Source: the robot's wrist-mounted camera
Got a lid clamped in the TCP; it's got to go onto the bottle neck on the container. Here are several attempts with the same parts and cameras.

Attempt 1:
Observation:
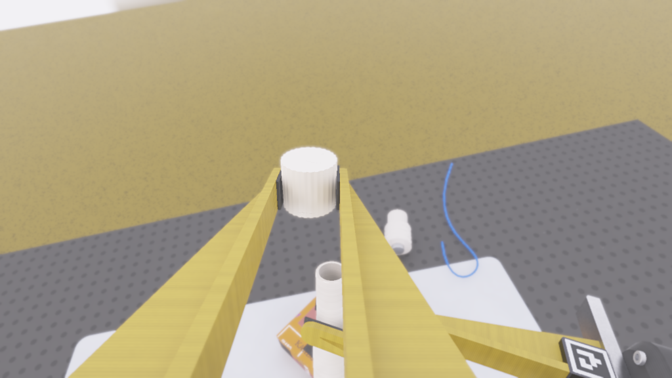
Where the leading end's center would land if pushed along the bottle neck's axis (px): (311, 255)

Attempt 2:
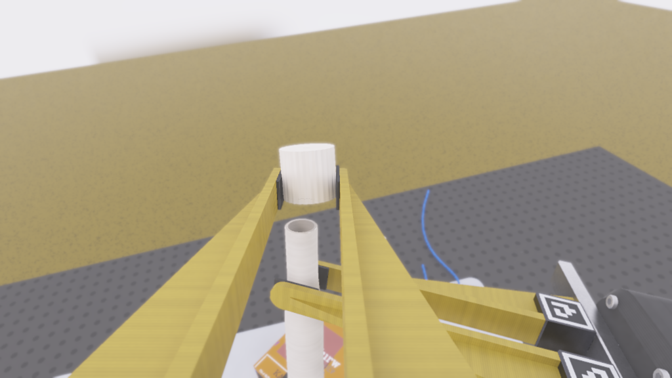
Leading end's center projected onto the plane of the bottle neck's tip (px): (311, 225)

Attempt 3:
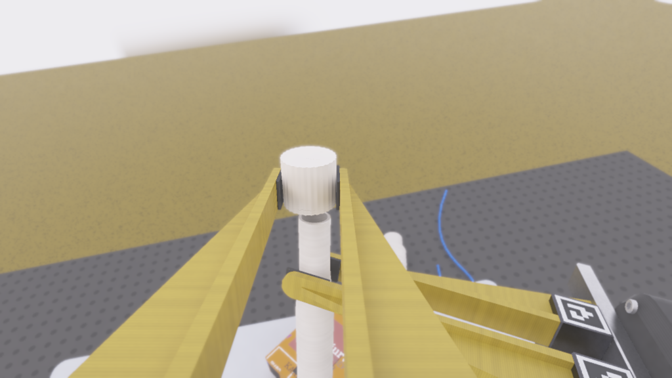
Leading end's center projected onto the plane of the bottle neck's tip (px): (310, 217)

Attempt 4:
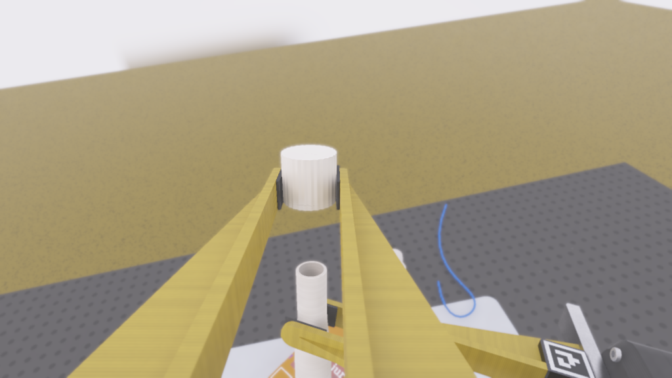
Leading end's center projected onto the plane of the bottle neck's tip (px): (311, 269)

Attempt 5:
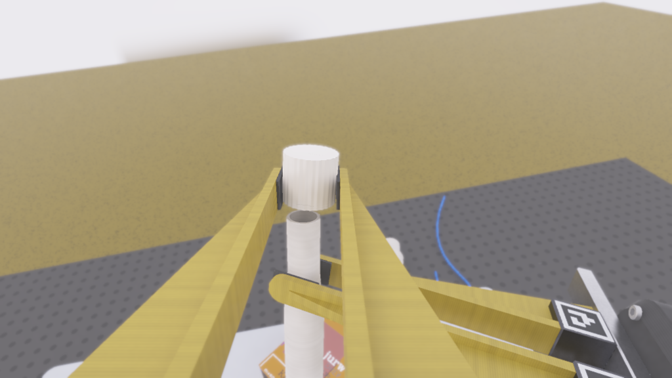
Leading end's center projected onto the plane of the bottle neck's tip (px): (308, 211)

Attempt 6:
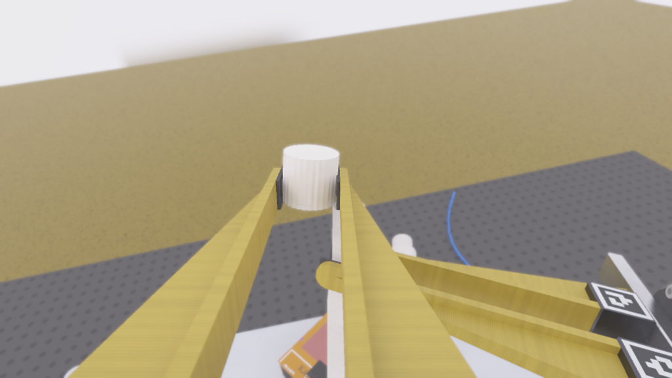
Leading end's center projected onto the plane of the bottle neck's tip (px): (309, 208)

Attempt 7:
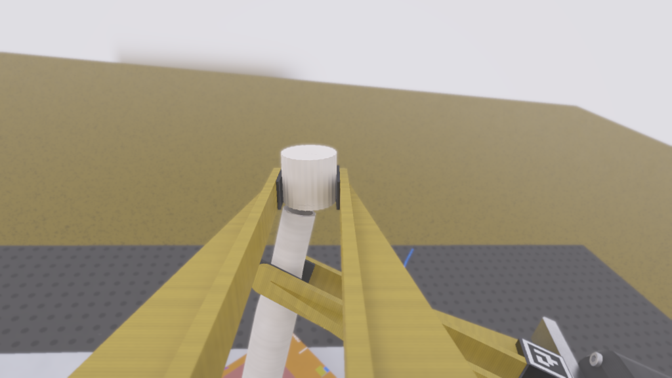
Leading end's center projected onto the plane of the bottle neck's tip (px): (307, 211)

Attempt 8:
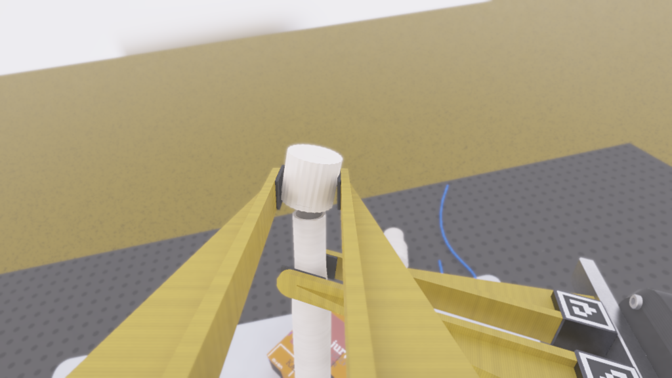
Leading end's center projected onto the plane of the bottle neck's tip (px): (307, 211)
